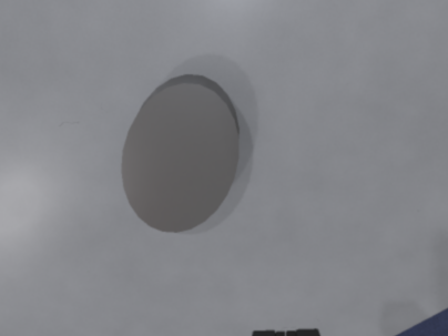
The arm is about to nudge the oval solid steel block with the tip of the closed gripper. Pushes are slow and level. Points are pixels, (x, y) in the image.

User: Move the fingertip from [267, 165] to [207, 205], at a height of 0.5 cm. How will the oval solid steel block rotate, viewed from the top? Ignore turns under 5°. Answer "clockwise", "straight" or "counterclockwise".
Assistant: clockwise
